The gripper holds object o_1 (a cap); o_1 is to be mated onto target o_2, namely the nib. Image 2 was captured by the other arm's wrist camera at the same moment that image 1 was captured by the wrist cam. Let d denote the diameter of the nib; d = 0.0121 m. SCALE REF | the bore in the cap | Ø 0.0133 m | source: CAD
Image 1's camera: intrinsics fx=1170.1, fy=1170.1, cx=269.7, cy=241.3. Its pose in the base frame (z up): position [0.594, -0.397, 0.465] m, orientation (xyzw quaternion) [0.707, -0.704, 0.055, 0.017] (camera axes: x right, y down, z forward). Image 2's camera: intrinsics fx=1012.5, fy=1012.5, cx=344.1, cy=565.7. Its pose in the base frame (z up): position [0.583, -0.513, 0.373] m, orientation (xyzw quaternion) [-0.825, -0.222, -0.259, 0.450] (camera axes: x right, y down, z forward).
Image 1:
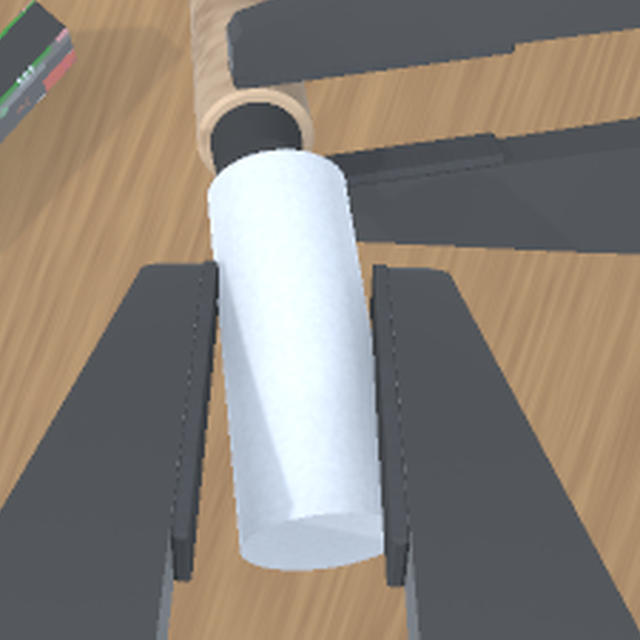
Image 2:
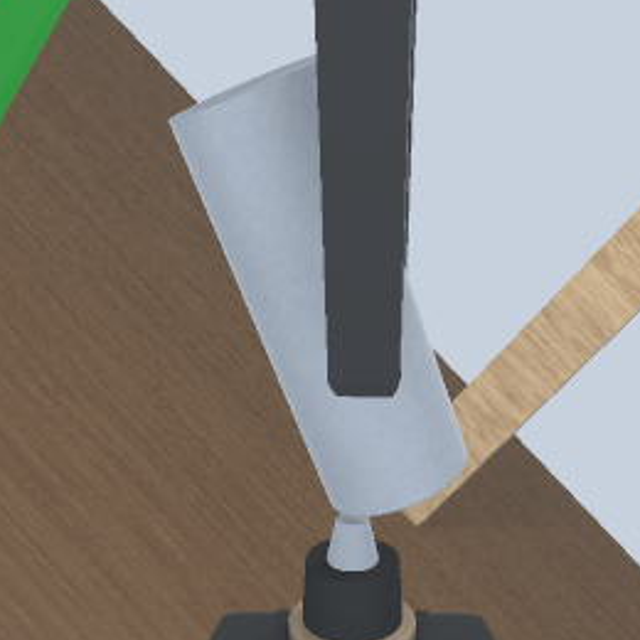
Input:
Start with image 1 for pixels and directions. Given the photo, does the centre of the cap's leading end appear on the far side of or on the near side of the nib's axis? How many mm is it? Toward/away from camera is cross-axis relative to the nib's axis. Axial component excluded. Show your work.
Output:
Image 1: leading end at [276, 190], nib at [263, 199]
Image 2: leading end at [398, 477], nib at [352, 517]
Let g be the gap along the axis, d the offset away from image 1's camera, and s the offset to the right in image 1
s ≈ 1.7 mm
In image 1 it looks -0.9 mm out along the axis: 0.57 g + 0.82 d - 0.01 s = -0.9
In image 2 it looks 4.4 mm out along the axis: 0.89 g - 0.03 d - 0.46 s = 4.4
Solving: g = 5.7 mm, d = -5.0 mm
Answer: near side, 5.0 mm
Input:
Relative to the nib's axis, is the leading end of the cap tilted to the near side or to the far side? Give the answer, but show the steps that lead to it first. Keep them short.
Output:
If it were straight, the cap would be seen about 34° from end-on
It's seen about 55° from end-on
Its tail end leans 55 - 34 = 21° to the far side, so its leading end points to the near side
Answer: near side
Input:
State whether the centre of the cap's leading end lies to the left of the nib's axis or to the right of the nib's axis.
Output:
right
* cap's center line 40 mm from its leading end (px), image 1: [320, 525]
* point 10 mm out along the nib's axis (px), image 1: [270, 248]
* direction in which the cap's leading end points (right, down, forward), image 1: [-0.10, -0.83, 0.54]
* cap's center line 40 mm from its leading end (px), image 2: [256, 104]
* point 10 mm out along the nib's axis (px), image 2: [353, 435]
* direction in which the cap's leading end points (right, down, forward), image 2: [0.35, 0.81, 0.48]
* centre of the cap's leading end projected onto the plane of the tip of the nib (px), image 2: [397, 523]
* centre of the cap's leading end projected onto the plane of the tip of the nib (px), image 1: [272, 164]
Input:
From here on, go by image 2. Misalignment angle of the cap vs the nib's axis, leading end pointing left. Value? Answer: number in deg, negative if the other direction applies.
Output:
-20
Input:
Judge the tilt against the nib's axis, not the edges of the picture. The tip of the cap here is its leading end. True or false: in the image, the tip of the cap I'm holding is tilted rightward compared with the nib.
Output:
True
